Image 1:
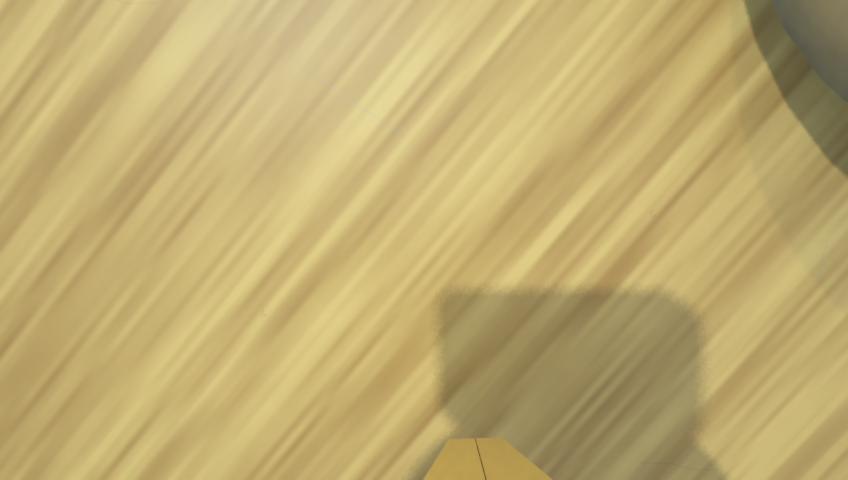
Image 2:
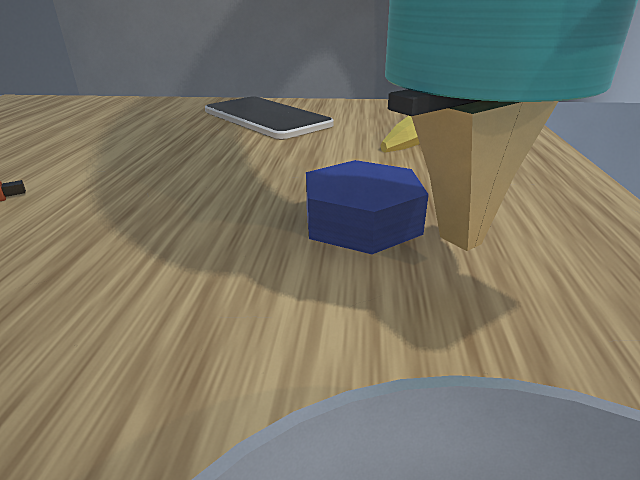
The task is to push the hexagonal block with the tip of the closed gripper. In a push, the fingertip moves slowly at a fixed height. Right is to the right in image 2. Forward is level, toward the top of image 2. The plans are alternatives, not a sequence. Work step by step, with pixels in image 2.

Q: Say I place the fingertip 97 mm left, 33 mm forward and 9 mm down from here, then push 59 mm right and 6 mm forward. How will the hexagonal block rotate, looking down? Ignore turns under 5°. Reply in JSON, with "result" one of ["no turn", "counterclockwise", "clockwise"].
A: Center of mass: [362, 202]
Path: [262, 227] to [370, 221]
Looking along the push, its line passes 18 mm right of the center of mass.
Pushing on the right turns it counterclockwise.
Answer: {"result": "counterclockwise"}

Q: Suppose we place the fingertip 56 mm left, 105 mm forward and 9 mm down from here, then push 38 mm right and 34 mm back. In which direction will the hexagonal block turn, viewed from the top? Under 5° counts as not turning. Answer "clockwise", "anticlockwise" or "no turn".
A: Center of mass: [362, 202]
Path: [333, 176] to [396, 196]
Looking along the push, its line passes 25 mm left of the center of mass.
Pushing on the left turns it clockwise.
Answer: clockwise

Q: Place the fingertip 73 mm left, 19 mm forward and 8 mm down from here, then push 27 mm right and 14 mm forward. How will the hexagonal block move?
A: Center of mass: [362, 202]
Path: [304, 238] to [354, 225]
Looking along the push, its line passes 18 mm right of the center of mass.
Pushing on the right turns it counterclockwise.
Answer: It slides, and turns counterclockwise by about 10° (seen from above).

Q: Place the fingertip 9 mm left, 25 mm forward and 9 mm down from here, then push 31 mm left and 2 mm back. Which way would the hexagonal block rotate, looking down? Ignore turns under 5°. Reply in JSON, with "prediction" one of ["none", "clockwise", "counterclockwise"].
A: Center of mass: [362, 202]
Path: [426, 231] to [369, 234]
Looking along the push, its line passes 33 mm left of the center of mass.
Pushing on the left turns it clockwise.
Answer: {"prediction": "clockwise"}

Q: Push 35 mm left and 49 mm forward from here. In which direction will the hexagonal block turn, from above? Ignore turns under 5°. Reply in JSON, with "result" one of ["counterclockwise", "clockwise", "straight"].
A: Center of mass: [362, 202]
Path: [460, 242] to [374, 198]
The line of the push goes through the center of mass.
That leaves almost no lever to turn it.
Answer: {"result": "straight"}
